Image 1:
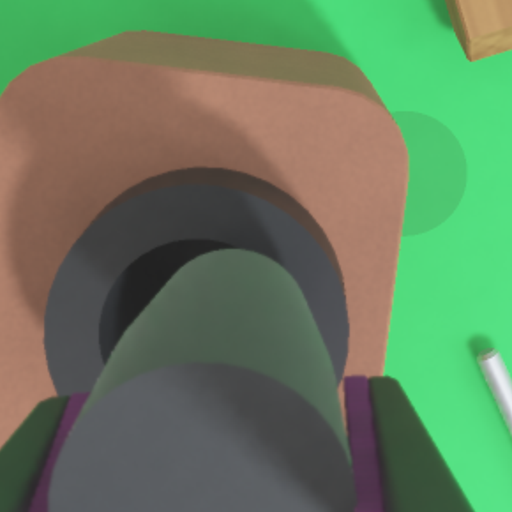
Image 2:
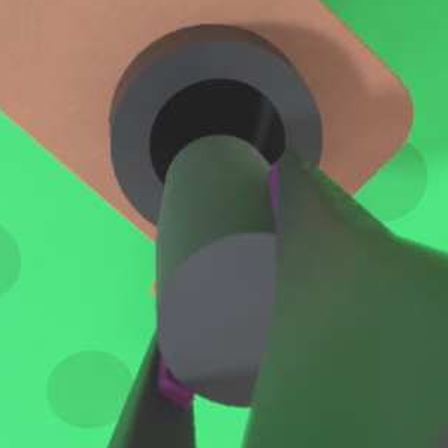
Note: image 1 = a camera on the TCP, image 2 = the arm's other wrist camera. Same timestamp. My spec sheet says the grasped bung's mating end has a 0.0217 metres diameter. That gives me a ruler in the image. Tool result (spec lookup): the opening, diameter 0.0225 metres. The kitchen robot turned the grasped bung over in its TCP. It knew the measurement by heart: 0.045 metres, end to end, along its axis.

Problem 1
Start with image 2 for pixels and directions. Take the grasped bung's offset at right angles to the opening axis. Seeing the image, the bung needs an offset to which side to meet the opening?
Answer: The right
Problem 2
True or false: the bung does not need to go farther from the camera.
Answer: True
